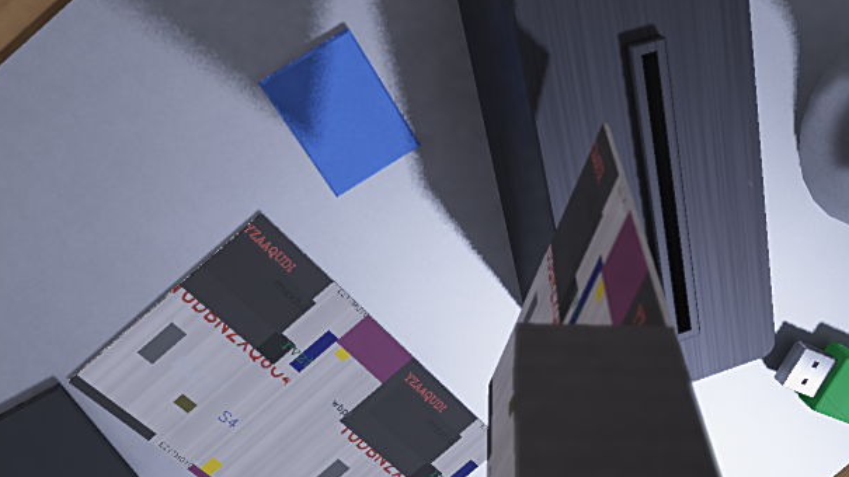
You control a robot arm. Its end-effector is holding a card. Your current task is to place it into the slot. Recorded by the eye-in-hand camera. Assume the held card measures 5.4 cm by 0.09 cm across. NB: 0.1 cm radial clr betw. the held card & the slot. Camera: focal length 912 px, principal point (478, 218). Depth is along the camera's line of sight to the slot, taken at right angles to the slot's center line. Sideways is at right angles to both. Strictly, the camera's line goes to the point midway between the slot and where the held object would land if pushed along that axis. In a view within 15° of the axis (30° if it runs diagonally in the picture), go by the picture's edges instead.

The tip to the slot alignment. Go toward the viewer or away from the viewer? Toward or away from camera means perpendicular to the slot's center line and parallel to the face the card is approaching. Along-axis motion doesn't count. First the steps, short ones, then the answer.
Tip at (543, 263), slot at (668, 202)
Gap along the axis ≈ 3.9 mm
Pushed straight in, it lands at (536, 254)
Its miss has a component of 56.9 px toward the viewer
Scale that way ≈ 4.78 px/mm
Offset = 56.9 / 4.78 = 11.9 mm
Answer: away

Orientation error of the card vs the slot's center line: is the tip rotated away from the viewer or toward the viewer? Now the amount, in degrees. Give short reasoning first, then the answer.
Tip at (543, 263)
10 mm back along its center line: (546, 291)
If it were straight, that would be at (564, 288)
The difference has a component of 8.5 px toward the viewer
At about 5.21 px/mm, that's 8.5 / 5.21 = 1.6 mm
Its rear end leans asin(1.6 / 10) = 9° that way, so its tip points away from the viewer
Answer: away, 9°

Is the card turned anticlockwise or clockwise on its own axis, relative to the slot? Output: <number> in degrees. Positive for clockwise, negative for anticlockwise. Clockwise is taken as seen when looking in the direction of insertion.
31

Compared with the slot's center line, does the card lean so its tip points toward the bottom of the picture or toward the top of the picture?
up

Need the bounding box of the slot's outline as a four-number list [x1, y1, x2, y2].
[641, 50, 691, 334]

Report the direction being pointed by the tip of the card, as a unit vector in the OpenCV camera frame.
[0.02, -0.42, 0.91]

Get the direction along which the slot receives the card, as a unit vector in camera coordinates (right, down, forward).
[-0.26, -0.37, 0.89]
